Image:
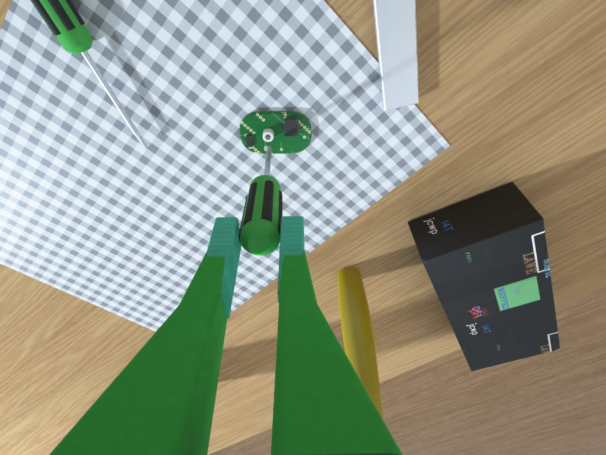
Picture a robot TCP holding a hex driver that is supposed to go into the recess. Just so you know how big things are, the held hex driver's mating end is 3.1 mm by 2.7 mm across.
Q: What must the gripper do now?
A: Tilt the hex driver's rear end 10 deg away from the viewer, pivoting on its leading end. Shift the hex driver 1.6 mm to the left and 5.9 mm toward the viewer. Then push it straight in.

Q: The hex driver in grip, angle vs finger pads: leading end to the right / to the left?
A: Left

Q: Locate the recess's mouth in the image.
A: (268,137)

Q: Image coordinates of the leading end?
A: (269,147)

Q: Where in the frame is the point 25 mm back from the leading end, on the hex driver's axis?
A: (267,162)

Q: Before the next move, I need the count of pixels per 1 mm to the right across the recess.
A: 1.7

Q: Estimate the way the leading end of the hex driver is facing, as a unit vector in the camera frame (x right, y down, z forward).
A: [-0.05, -0.50, 0.86]

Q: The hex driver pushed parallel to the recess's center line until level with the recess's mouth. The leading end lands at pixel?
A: (269,146)
